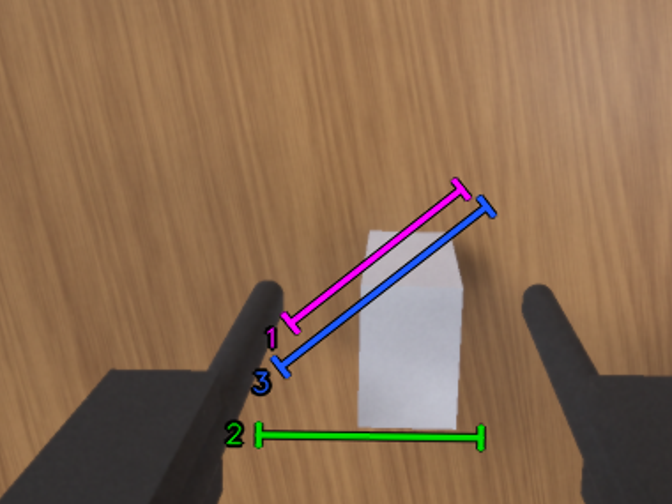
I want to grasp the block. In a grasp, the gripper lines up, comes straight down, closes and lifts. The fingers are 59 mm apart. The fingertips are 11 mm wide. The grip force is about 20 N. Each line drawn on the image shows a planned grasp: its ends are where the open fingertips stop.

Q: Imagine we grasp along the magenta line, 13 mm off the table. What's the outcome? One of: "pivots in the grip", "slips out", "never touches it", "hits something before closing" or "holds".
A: slips out
